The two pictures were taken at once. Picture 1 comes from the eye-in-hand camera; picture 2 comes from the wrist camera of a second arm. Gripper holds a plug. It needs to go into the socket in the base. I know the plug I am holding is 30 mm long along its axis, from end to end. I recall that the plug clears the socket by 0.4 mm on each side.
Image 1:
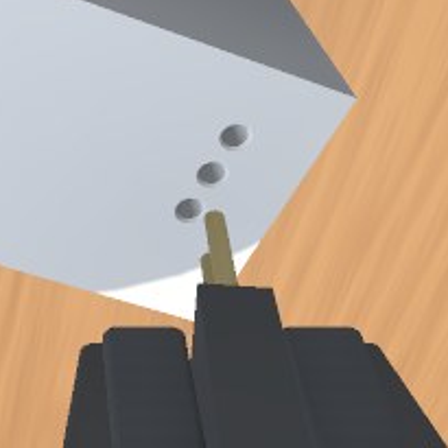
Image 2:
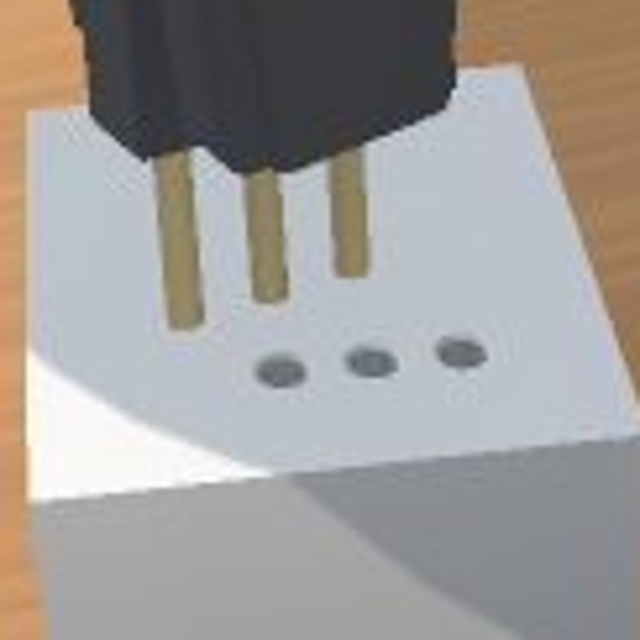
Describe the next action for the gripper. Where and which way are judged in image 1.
Swing the plug's back end 6° right and 5° farther from the camera, pivoting on its leading end. Twist it 23° clockwise, as seen from its back end. Move the plug 2.9 mm right and 4.9 mm closer to the camera. Then guide it straight in.
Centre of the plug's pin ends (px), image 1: (210, 260)
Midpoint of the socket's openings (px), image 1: (212, 174)
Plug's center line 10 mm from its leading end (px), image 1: (224, 345)
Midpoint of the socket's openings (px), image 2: (373, 360)
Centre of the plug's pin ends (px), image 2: (270, 295)
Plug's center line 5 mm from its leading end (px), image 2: (264, 213)
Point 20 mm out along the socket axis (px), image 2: (360, 50)
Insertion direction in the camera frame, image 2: [0.03, 0.87, 0.49]
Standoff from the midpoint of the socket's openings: 5.9 mm
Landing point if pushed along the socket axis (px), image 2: (276, 382)
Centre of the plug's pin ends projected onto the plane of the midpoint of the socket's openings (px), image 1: (197, 217)

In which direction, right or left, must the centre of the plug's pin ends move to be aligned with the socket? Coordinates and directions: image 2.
Right

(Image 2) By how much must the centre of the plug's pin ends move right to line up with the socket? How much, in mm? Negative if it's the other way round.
5.5
